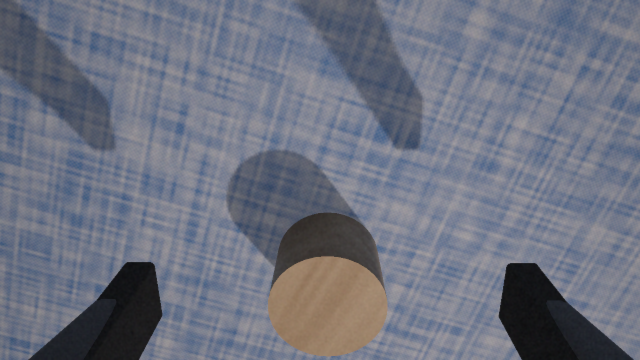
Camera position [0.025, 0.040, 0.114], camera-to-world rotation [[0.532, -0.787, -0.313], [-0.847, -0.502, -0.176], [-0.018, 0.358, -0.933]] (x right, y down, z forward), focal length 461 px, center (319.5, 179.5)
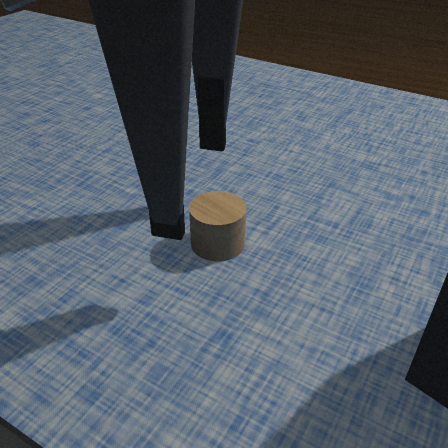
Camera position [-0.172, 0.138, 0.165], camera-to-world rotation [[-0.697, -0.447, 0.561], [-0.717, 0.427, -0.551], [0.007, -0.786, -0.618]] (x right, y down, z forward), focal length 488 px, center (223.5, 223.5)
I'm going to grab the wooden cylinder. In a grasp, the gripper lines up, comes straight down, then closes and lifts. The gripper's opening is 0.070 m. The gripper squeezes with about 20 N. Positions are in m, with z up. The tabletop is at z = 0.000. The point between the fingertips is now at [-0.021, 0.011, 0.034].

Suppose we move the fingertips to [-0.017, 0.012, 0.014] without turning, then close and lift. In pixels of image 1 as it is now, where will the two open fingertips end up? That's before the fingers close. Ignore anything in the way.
[189, 227] and [480, 227]

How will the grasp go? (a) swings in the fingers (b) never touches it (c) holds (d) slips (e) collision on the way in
d
